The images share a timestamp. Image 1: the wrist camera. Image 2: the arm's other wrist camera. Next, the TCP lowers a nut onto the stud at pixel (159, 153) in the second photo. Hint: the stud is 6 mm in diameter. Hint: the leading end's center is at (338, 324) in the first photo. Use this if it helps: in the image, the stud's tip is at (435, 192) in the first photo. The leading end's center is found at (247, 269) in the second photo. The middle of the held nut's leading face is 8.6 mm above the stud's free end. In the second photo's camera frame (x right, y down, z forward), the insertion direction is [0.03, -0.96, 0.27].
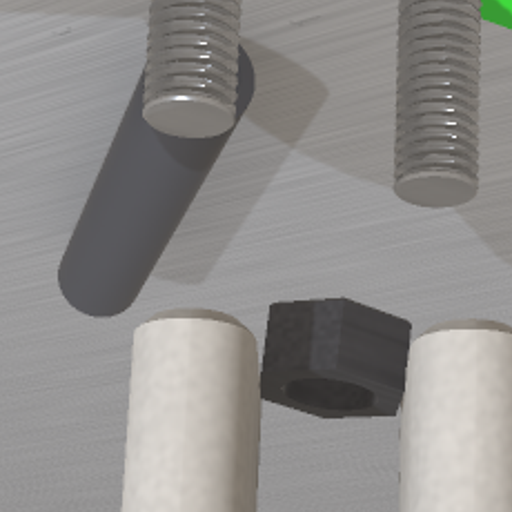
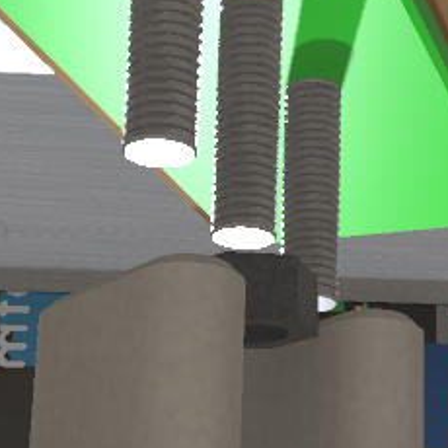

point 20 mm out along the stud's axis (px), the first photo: (429, 476)
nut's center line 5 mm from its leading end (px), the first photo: (330, 393)
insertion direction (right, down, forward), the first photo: [0.03, -0.96, 0.27]
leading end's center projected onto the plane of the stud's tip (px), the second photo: (250, 163)
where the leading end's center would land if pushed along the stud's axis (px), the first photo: (342, 207)
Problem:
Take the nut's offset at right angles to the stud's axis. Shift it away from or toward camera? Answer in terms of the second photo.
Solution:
Toward
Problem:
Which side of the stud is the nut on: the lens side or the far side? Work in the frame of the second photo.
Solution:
the far side
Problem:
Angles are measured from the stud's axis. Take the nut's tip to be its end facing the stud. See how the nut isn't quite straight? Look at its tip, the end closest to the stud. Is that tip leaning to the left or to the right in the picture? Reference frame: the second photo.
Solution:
Left
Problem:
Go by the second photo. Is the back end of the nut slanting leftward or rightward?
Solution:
It slants rightward.
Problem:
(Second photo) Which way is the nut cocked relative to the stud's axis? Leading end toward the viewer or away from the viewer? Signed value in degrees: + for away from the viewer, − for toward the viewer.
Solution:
-3.9
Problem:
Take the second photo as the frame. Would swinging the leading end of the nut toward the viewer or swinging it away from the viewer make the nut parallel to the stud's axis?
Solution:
away
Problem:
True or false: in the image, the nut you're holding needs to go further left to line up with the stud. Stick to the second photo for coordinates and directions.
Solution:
True
